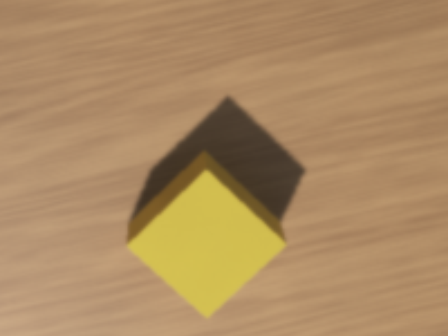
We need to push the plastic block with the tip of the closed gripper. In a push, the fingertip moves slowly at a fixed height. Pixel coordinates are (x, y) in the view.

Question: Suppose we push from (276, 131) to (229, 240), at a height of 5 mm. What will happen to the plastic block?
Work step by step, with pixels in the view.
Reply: In the view, it goes mostly down.
The center of mass is at (205, 234).
The push's line passes right of the center of mass.
Pushing down, right of the center of mass, turns it clockwise.
Answer: It slides, and turns clockwise by about 35° (seen from above).
